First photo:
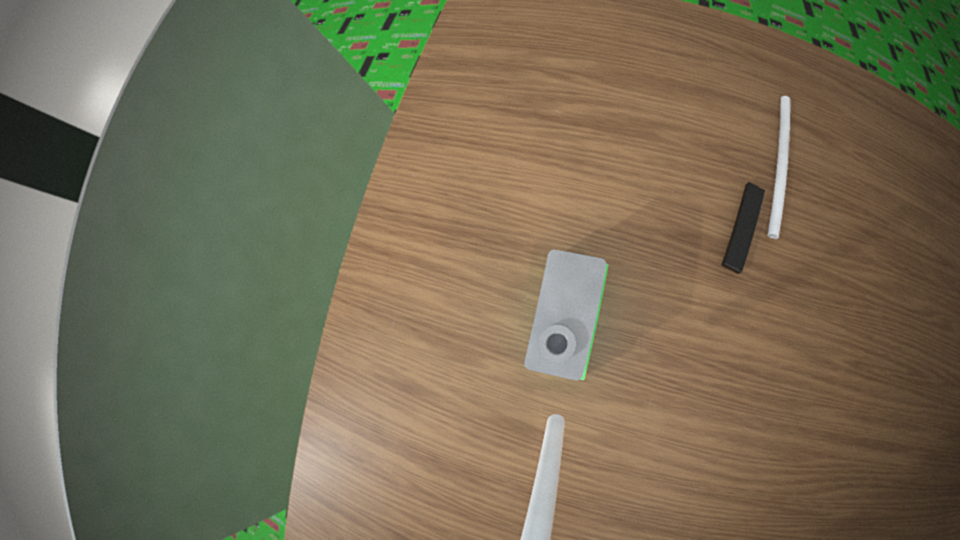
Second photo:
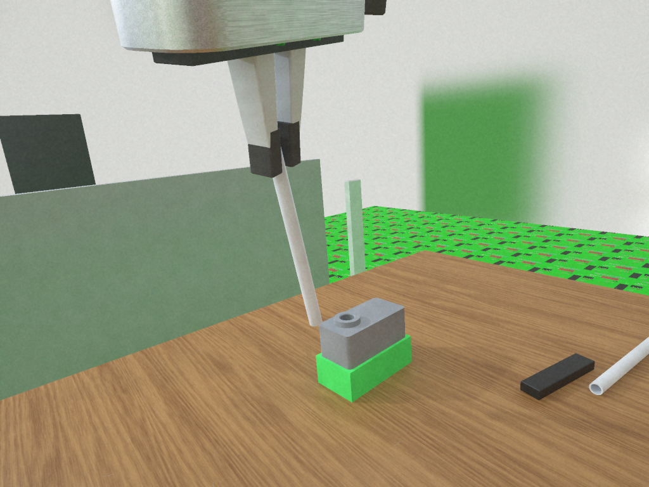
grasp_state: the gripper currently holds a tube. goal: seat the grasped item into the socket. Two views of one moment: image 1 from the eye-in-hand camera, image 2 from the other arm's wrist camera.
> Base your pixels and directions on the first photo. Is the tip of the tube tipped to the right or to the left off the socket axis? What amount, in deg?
0 deg

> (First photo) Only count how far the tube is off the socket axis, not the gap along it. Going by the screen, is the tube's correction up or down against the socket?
The correction is up on the screen.

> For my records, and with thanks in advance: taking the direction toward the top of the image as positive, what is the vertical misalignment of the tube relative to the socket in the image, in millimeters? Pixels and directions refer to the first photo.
-44.0 mm

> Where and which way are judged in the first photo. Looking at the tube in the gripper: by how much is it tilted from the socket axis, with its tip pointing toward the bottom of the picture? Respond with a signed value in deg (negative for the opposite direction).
-12
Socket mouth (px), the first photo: [557, 343]
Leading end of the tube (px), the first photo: [556, 422]
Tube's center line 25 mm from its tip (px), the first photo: [552, 442]
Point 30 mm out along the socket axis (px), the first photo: [554, 345]
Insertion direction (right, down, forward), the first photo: [0.25, 0.15, 0.96]
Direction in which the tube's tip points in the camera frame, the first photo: [0.24, -0.05, 0.97]
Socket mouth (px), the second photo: [347, 316]
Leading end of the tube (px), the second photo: [315, 322]
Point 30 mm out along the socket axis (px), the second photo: [344, 283]
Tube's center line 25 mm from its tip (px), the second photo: [309, 294]
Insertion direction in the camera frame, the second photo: [0.08, 0.96, 0.25]
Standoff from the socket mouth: 14.2 mm
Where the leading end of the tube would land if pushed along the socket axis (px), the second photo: [317, 339]
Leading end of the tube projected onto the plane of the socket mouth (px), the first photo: [557, 416]
